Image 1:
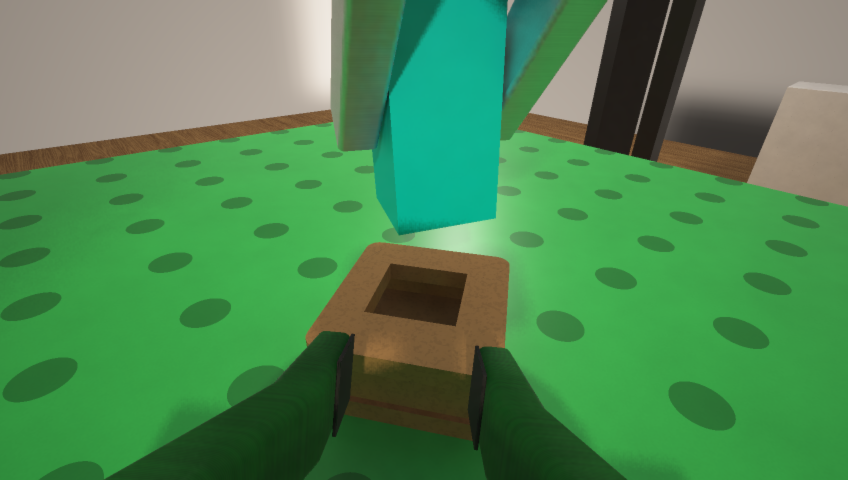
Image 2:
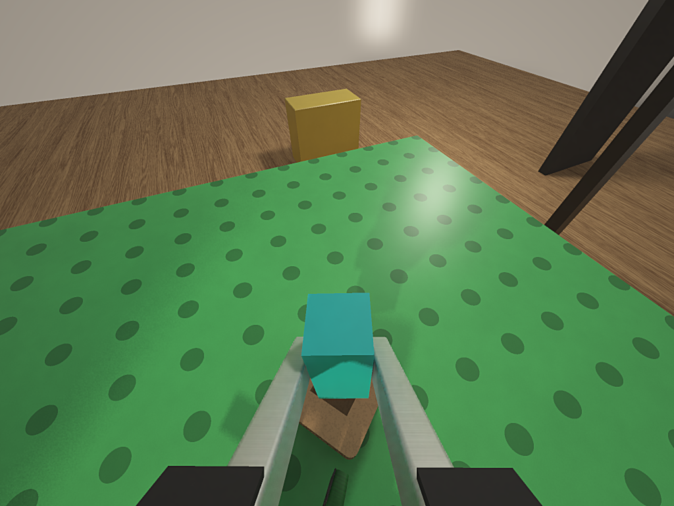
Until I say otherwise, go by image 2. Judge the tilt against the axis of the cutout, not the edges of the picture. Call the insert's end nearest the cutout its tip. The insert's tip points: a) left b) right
b
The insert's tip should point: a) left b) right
a
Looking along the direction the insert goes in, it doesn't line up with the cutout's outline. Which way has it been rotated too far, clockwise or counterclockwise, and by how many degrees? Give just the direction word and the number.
counterclockwise 30.4
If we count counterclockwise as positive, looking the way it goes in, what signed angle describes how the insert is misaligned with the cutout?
30.4°
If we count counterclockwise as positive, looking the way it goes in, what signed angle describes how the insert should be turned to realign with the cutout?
-30.4°
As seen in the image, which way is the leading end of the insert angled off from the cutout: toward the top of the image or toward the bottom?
bottom
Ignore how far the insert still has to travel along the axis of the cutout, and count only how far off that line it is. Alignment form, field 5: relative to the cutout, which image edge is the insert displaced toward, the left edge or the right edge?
Right edge
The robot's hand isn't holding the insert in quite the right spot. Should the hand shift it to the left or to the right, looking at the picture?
It should shift it to the left.
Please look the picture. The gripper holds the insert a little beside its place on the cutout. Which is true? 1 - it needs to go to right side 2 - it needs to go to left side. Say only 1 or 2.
2
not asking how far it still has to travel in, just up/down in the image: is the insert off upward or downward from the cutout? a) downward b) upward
a
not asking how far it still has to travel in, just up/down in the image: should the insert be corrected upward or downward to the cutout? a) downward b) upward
b
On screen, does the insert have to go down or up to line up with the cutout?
Up
